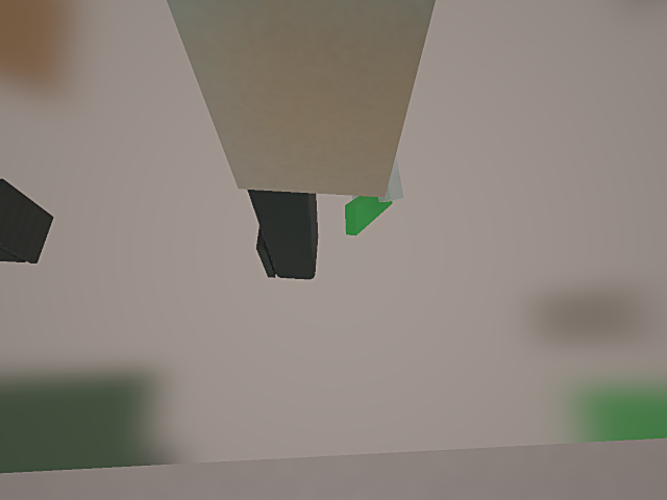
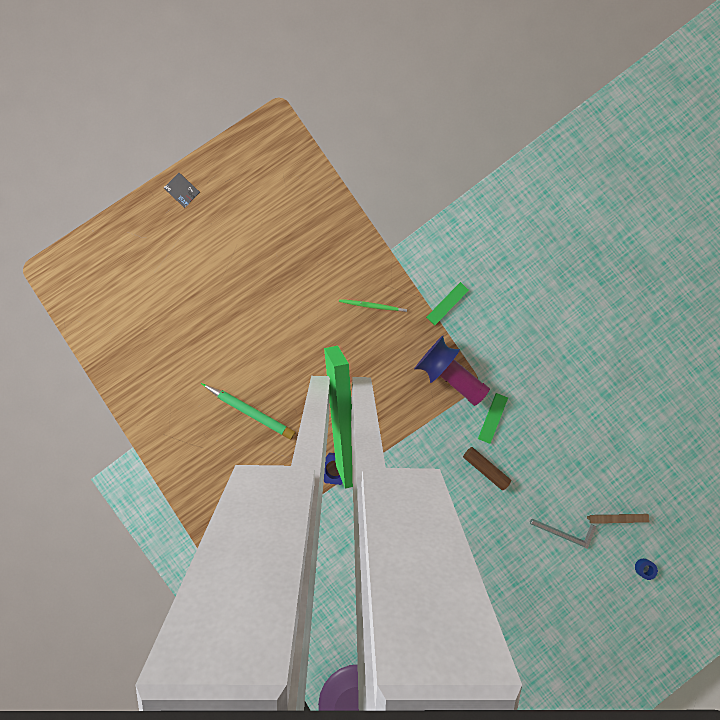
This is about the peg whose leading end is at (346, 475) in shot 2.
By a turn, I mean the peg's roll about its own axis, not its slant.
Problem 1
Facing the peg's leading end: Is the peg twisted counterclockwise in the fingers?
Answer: No
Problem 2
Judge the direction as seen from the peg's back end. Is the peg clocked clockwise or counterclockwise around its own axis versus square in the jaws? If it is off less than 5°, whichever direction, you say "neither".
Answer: Counterclockwise
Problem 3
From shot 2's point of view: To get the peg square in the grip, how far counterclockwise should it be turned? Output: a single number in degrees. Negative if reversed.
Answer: -17
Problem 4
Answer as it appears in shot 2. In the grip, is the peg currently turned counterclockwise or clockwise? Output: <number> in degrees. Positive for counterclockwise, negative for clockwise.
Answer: 17
